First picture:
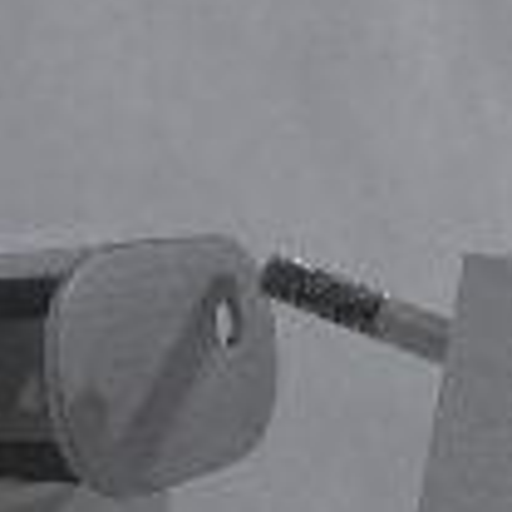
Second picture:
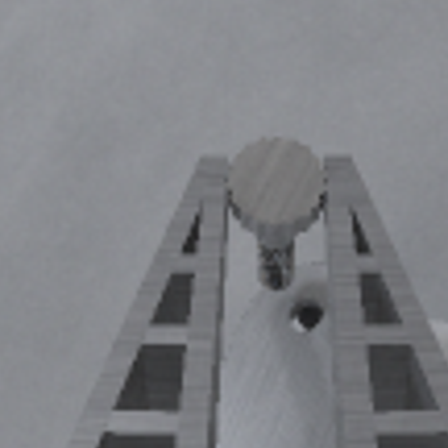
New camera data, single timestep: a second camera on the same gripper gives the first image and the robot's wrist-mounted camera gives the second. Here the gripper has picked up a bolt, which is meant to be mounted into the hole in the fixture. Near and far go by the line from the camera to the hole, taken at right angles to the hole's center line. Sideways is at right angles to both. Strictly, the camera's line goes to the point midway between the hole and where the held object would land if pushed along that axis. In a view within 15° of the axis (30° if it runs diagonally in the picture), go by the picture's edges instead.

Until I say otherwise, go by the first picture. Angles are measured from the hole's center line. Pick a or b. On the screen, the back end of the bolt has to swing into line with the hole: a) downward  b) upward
b
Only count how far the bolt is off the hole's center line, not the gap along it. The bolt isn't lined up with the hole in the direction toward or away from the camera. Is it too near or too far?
Too far
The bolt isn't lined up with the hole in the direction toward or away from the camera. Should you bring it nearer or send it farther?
Nearer
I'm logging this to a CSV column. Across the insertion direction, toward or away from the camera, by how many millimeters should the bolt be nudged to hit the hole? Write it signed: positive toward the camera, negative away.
4
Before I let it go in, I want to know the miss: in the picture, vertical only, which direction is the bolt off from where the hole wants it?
Up
